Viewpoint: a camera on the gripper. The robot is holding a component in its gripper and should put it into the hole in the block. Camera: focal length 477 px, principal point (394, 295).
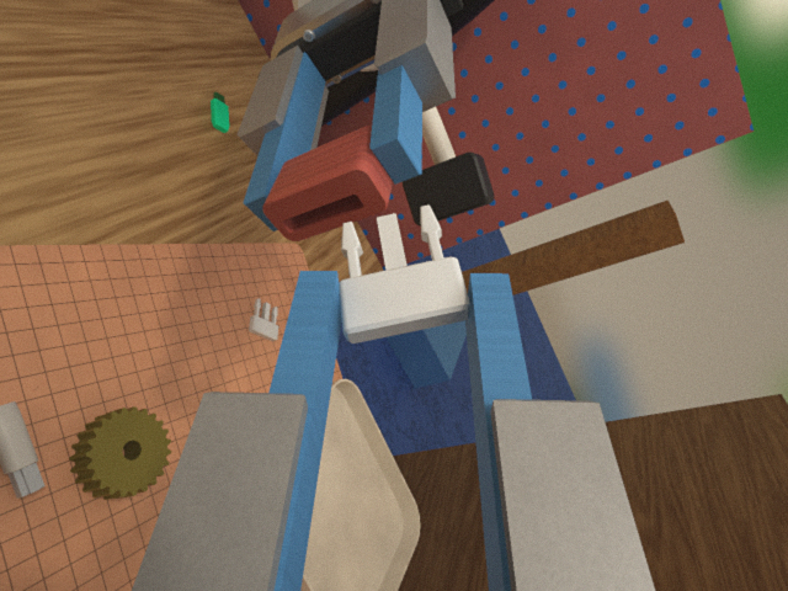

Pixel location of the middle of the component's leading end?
(387, 219)
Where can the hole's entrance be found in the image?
(321, 214)
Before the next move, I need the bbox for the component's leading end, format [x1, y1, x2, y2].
[342, 204, 430, 233]
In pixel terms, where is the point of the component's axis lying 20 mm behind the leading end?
(398, 276)
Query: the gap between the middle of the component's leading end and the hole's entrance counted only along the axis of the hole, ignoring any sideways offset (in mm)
8.4 mm
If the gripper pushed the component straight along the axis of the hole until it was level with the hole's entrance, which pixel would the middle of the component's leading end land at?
(390, 201)
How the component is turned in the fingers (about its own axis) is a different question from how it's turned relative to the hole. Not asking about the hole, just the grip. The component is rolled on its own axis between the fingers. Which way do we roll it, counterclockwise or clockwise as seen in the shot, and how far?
Clockwise, 7°
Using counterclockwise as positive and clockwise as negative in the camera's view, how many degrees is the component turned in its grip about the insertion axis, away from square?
+7°
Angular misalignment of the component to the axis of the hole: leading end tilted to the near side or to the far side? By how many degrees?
near side, 5 deg
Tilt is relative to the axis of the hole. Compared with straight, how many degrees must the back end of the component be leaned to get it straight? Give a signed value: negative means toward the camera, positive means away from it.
-5°
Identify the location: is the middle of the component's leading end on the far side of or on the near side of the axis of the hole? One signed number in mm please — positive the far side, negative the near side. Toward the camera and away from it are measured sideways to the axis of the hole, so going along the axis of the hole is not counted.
-13.0
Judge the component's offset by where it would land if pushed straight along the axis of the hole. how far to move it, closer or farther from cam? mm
farther, 13.0 mm
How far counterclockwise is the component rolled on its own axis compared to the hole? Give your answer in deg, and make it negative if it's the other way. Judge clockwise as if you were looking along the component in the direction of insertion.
-20
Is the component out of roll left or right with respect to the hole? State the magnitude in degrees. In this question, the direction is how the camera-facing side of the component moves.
right, 20 deg
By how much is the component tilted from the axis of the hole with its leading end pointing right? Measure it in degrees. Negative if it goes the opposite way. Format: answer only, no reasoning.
-18
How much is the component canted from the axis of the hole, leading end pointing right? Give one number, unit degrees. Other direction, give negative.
-18
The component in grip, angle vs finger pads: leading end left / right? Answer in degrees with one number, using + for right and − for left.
-11
